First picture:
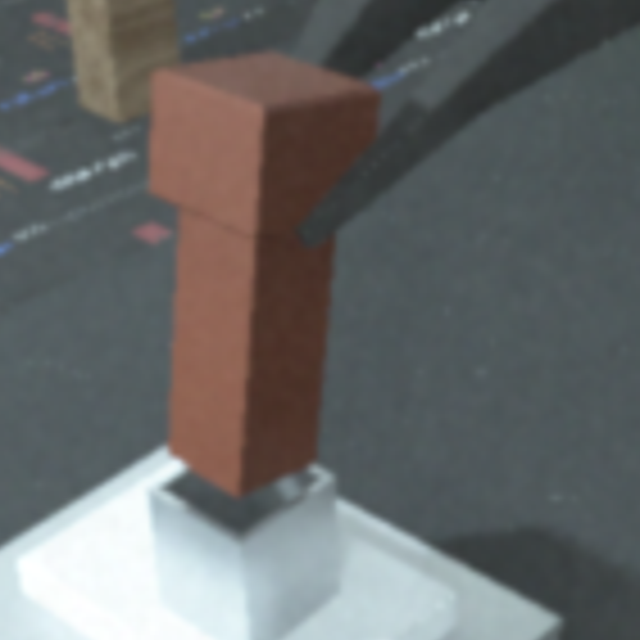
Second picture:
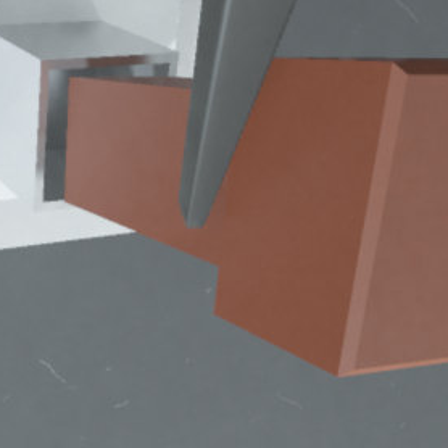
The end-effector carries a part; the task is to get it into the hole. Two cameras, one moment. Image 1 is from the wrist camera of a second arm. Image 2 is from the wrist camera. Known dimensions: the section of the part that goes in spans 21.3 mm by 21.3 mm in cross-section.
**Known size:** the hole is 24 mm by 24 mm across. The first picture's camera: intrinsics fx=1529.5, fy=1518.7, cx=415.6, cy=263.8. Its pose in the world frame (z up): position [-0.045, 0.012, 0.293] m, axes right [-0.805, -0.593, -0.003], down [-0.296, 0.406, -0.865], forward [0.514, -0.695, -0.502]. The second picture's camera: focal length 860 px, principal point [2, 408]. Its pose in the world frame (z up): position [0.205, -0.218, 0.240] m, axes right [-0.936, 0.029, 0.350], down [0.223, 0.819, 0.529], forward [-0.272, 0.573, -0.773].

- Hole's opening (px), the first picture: [241, 482]
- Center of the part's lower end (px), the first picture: [242, 460]
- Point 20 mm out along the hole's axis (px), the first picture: [235, 403]
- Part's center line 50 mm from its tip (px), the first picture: [257, 233]
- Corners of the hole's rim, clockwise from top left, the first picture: [157, 487], [241, 433], [323, 477], [240, 536]
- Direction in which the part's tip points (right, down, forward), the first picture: [-0.10, 0.92, 0.37]
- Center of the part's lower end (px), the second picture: [120, 139]
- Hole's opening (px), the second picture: [104, 134]
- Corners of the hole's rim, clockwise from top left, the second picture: [49, 70], [170, 62], [153, 190], [42, 202]
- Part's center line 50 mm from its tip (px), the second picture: [294, 179]
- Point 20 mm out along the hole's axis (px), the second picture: [157, 167]
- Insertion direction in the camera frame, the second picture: [-0.35, -0.53, 0.77]
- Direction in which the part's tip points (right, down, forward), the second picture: [-0.34, -0.37, 0.86]
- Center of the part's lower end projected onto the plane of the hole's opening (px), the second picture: [106, 131]
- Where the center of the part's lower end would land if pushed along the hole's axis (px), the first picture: [244, 482]
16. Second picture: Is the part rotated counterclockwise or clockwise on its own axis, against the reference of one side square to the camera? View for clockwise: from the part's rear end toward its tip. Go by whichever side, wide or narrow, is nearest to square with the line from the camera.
Counterclockwise
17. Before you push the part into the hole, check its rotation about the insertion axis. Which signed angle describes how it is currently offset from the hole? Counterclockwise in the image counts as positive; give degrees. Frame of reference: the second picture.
-2.9°
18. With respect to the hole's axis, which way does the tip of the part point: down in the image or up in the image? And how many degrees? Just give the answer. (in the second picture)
Down, 8.4°
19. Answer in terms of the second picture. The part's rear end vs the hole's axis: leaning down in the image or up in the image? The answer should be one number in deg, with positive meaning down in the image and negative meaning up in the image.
-8.4
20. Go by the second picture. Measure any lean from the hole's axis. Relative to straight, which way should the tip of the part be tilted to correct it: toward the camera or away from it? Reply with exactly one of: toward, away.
toward
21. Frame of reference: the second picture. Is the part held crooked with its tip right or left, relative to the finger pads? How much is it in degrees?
Left, 10.6°
